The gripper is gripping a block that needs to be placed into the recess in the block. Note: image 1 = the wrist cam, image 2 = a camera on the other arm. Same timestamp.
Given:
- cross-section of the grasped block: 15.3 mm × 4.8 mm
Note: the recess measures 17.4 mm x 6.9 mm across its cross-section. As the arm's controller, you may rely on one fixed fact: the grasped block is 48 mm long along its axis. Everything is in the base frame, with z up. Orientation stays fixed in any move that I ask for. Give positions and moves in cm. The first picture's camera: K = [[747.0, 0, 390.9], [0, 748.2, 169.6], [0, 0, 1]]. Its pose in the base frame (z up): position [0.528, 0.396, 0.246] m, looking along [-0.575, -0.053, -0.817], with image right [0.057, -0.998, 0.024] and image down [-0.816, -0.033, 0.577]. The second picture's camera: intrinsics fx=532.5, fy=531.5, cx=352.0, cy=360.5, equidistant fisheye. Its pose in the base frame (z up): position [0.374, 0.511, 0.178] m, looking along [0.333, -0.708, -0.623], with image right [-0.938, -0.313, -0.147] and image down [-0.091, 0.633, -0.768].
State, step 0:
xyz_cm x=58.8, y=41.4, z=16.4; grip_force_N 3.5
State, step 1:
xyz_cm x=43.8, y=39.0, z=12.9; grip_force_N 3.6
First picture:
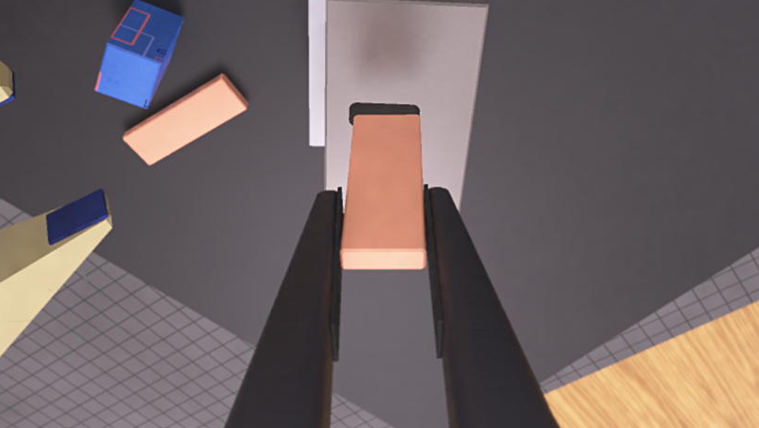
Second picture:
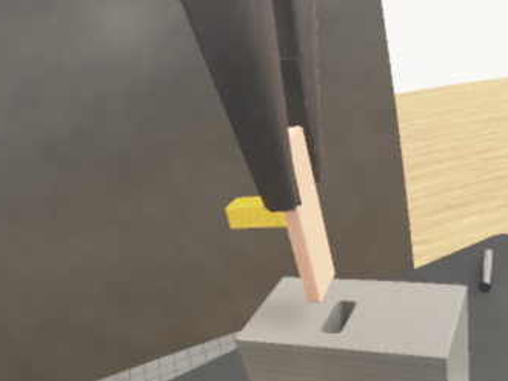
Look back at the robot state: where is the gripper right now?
x=43.8, y=39.0, z=12.9
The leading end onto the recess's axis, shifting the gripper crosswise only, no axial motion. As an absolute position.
x=43.4, y=39.0, z=12.9
